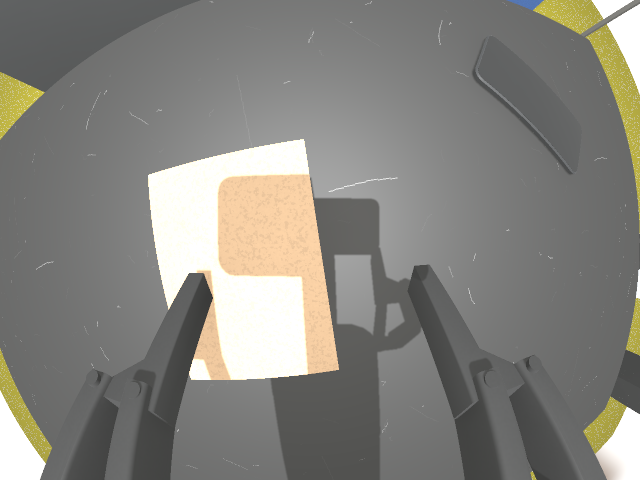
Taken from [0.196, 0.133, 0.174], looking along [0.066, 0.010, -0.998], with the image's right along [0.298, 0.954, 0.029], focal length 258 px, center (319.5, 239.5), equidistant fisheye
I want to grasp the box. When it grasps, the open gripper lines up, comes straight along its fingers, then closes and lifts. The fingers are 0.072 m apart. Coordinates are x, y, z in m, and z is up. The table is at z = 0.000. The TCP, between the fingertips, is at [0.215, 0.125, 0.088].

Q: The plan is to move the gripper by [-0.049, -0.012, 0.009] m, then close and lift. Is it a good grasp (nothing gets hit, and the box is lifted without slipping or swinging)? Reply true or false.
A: false

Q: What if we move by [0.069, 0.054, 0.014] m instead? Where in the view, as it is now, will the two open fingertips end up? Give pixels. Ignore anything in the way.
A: [407, 419] and [541, 375]

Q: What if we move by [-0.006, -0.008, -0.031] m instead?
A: [215, 263] and [367, 258]

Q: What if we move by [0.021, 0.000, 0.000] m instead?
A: [229, 337] and [421, 328]

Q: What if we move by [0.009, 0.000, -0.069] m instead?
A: [256, 274] and [373, 270]

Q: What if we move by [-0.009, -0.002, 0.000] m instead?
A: [195, 264] and [398, 258]

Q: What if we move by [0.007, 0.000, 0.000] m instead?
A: [215, 304] and [414, 297]

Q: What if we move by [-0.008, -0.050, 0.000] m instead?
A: [112, 295] and [268, 302]
